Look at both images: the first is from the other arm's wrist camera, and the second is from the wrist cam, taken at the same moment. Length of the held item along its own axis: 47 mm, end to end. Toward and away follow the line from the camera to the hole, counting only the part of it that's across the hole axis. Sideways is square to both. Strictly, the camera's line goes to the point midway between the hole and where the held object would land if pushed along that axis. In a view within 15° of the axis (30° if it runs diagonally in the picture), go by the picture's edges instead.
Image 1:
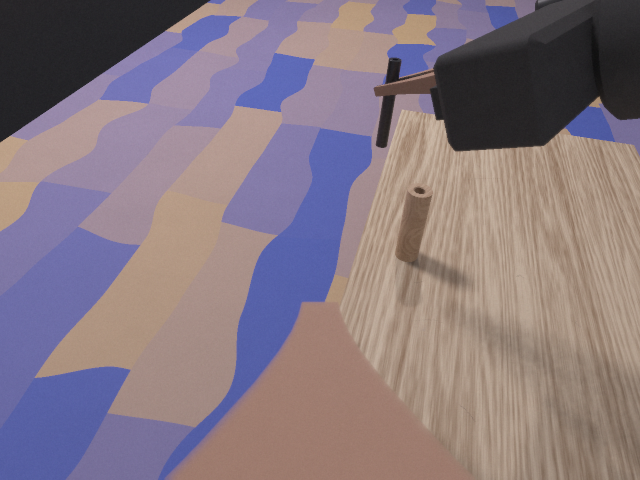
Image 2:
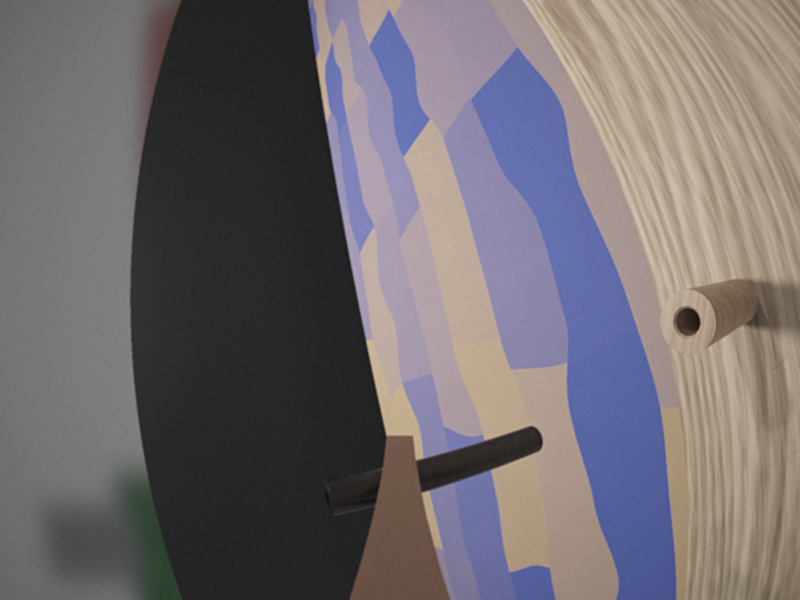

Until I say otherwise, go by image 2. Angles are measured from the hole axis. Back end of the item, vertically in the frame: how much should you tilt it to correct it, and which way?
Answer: 1.7°, down
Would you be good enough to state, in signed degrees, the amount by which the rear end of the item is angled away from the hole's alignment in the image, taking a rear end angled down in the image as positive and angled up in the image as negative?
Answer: -1.7°
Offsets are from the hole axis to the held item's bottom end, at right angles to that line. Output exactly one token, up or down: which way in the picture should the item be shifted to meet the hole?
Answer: up
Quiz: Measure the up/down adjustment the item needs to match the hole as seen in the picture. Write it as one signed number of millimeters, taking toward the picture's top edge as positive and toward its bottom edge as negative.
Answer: +10.6 mm
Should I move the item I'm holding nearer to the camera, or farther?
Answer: I should move it nearer.
